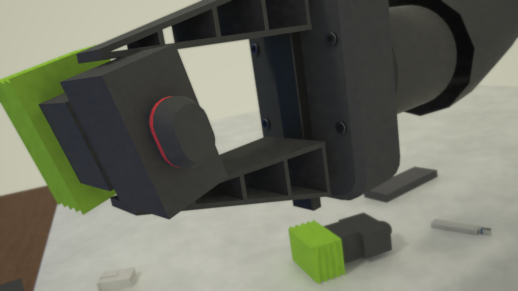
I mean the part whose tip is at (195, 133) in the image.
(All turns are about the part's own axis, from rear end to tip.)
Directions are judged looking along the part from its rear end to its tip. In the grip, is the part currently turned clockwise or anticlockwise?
Clockwise
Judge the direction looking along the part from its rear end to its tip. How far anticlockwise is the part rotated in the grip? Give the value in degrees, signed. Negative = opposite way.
-13
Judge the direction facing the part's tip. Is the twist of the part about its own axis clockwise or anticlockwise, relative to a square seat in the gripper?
Anticlockwise
